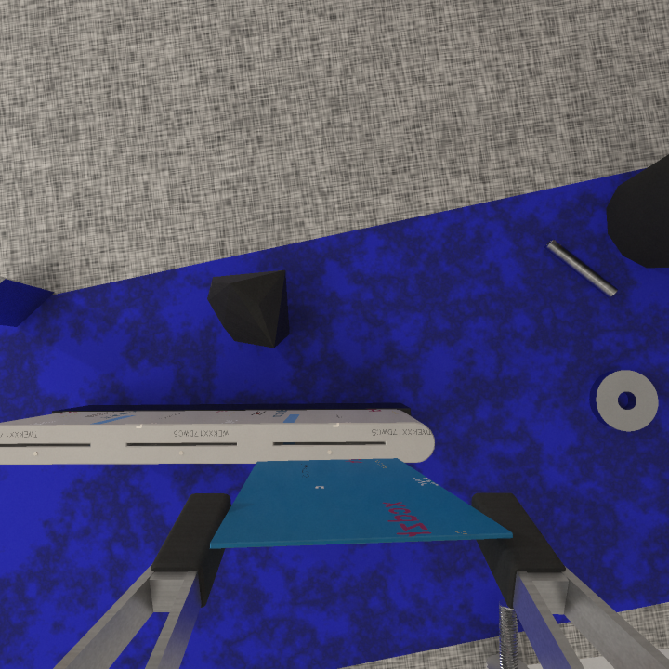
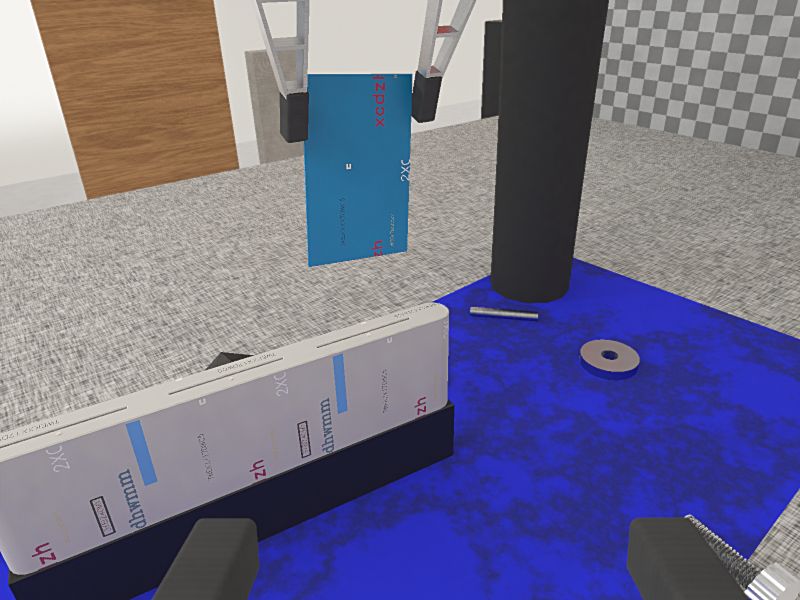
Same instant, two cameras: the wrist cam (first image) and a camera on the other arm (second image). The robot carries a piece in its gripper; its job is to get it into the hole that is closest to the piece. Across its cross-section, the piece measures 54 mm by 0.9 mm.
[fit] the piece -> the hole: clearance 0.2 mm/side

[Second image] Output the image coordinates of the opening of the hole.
(365, 331)
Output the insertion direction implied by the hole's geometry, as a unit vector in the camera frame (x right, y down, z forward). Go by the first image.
[0.03, 0.07, 1.00]
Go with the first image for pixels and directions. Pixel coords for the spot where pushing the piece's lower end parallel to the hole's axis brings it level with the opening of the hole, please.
(329, 441)
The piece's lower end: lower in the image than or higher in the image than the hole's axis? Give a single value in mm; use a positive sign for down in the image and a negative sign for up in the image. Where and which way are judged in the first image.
-1.2
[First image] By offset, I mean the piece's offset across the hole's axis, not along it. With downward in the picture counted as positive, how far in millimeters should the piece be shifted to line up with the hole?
+1.2 mm
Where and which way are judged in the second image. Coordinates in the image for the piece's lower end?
(359, 258)
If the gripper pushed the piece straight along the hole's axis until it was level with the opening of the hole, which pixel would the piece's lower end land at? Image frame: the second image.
(364, 330)
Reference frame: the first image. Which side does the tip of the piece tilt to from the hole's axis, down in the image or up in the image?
down
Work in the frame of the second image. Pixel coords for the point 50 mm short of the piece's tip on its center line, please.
(359, 156)
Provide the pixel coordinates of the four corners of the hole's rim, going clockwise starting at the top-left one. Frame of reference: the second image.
(318, 345), (407, 317), (408, 318), (319, 347)
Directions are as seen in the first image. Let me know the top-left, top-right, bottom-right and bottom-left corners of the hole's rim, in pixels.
(275, 442), (383, 442), (383, 444), (275, 445)
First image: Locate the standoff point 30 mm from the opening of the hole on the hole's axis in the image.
(328, 457)
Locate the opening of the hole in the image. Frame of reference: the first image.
(329, 443)
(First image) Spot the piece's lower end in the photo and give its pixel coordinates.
(328, 460)
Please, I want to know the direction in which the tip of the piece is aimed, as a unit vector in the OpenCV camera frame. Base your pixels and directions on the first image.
[-0.06, 0.13, 0.99]
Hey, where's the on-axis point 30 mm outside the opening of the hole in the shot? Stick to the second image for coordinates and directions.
(362, 281)
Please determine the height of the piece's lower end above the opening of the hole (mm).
42.0 mm
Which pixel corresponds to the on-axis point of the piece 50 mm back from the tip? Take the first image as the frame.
(342, 492)
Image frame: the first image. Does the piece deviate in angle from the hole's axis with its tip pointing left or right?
left
